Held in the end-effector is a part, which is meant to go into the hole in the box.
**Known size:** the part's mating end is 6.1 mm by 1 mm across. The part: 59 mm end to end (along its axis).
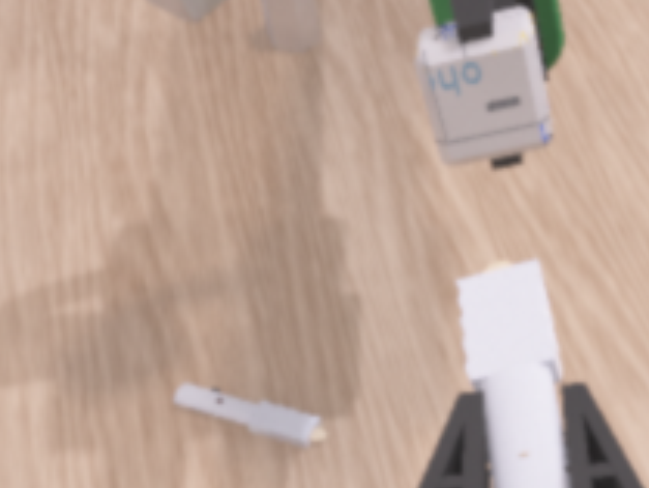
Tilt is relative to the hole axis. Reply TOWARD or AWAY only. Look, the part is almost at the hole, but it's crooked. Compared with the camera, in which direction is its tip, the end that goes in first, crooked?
TOWARD

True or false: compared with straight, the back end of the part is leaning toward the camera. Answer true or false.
false

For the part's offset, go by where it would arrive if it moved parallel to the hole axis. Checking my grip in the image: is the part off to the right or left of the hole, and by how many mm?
Left, 1.6 mm

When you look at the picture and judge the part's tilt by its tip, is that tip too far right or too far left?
The tip is too far left.

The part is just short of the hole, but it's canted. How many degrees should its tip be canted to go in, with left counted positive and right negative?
-4°

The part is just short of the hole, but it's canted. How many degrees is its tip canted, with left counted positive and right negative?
+4°

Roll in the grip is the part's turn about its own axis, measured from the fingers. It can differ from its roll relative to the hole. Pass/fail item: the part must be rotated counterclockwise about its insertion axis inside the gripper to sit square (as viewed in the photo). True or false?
False

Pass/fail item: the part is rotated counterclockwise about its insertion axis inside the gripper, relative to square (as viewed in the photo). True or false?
True

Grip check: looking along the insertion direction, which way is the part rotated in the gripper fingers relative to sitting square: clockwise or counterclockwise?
Counterclockwise
